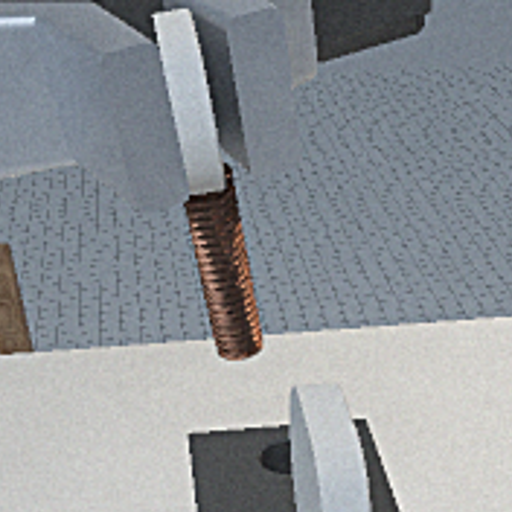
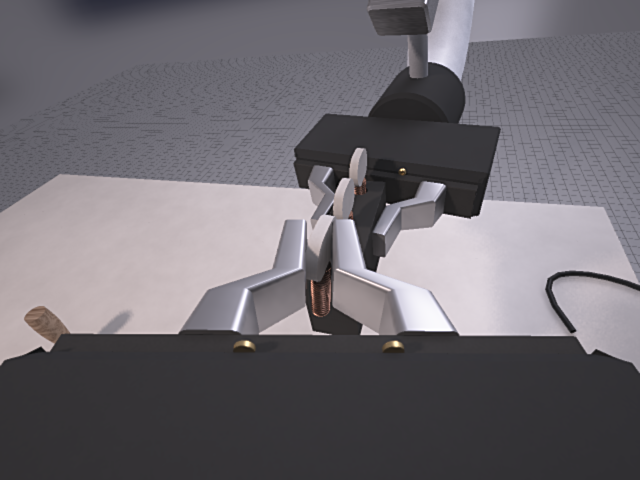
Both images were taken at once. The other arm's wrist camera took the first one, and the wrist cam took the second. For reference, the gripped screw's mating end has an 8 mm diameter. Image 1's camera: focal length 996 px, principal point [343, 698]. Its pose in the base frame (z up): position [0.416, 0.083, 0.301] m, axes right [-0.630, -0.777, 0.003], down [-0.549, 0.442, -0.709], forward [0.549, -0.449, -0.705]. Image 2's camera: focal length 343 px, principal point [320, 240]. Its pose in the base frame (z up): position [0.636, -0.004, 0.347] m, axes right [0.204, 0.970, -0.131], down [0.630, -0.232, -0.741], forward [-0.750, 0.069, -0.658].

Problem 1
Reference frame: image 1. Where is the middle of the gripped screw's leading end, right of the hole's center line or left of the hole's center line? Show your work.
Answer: Tip at [240, 348], hole at [289, 455]
Gap along the axis ≈ 3.3 mm
Pushed straight in, it lands at [241, 367]
Its miss has a component of 43.1 px left
Scale that way ≈ 6.52 px/mm
Offset = 43.1 / 6.52 = 6.6 mm
Answer: left
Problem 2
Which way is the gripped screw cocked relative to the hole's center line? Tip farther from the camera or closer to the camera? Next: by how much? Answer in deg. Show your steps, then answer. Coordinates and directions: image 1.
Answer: If it were straight, the gripped screw would be seen about 64° from end-on
It's seen about 61° from end-on
Its back end leans 64 - 61 = 3° closer to the camera, so its tip points farther from the camera
Answer: farther, 3°
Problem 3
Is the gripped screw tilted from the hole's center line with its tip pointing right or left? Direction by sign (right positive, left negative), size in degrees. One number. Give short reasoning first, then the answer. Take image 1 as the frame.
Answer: Tip at [240, 348]
30 mm back along its center line: [199, 149]
If it were straight, that would be at [226, 143]
The difference has a component of 26.5 px left
At about 7.26 px/mm, that's 26.5 / 7.26 = 3.7 mm
Its back end leans asin(3.7 / 30) = 7° that way, so its tip points right
Answer: 7
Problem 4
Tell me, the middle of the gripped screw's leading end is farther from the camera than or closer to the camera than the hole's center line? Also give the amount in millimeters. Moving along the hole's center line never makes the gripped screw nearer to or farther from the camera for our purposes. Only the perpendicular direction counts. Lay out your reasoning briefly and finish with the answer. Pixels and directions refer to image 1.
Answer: Image 1: tip at [240, 348], hole at [289, 455]
Image 2: tip at [320, 309], hole at [329, 268]
Let g be the gap along the axis, d the offset away from image 1's camera, and s the offset to the right in image 1
s ≈ -6.6 mm
In image 1 it looks 16.9 mm out along the axis: 0.85 g + 0.53 d + 0.01 s = 16.9
In image 2 it looks -16.8 mm out along the axis: 0.7 g - 0.63 d + 0.33 s = -16.8
Solving: g = 3.2 mm, d = 26.8 mm
Answer: farther, 26.8 mm
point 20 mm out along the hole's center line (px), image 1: [285, 321]
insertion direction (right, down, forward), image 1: [-0.01, 0.70, 0.71]
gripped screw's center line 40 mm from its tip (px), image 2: [321, 238]
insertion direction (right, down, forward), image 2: [0.13, 0.75, 0.65]
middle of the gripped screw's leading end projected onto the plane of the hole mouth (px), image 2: [321, 314]
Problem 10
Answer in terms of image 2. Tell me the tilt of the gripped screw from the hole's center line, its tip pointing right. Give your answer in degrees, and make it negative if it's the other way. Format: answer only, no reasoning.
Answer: -8
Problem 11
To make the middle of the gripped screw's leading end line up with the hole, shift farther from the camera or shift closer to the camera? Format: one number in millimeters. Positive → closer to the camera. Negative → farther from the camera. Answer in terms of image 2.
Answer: -26.7
